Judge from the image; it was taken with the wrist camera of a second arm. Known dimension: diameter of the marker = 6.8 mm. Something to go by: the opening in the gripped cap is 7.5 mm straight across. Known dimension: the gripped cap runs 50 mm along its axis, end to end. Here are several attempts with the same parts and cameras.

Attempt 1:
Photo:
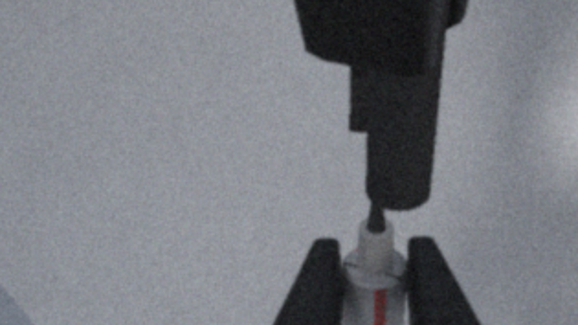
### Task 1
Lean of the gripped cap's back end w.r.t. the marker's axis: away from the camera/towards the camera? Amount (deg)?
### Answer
0 degrees

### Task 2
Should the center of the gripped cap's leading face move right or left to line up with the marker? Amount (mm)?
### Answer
3.2 mm left
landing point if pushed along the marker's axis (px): (395, 246)

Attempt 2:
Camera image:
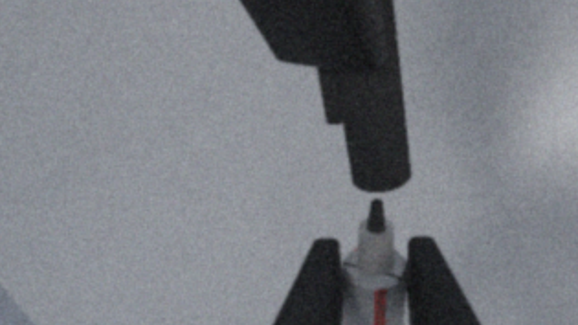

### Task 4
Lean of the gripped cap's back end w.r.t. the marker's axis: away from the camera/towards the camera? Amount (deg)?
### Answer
6 degrees away

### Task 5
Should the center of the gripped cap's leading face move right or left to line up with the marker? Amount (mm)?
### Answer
0.7 mm left
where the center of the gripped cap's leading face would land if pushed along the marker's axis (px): (380, 209)
